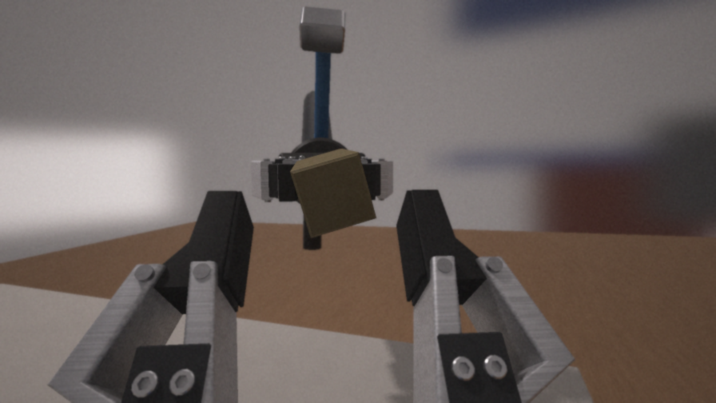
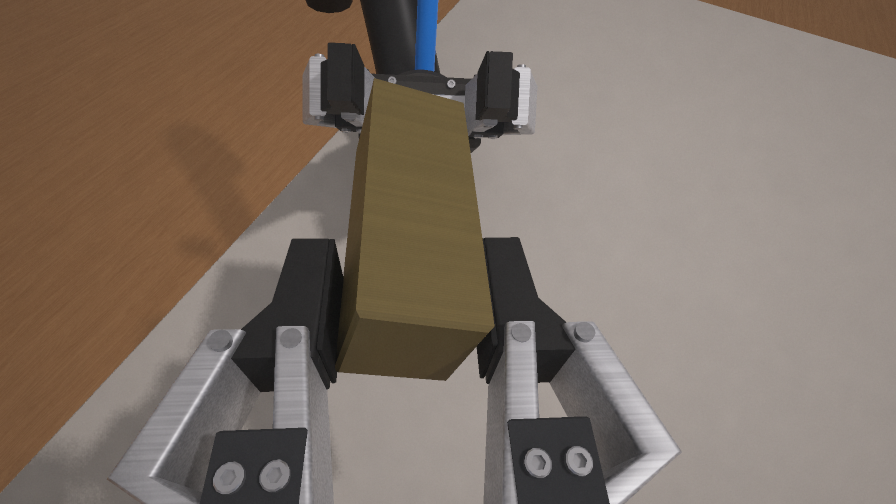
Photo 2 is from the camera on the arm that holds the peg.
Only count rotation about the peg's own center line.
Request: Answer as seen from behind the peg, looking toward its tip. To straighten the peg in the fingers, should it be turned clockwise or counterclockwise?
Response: counterclockwise
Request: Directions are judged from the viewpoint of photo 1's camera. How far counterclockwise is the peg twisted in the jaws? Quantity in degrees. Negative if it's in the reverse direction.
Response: +15.8
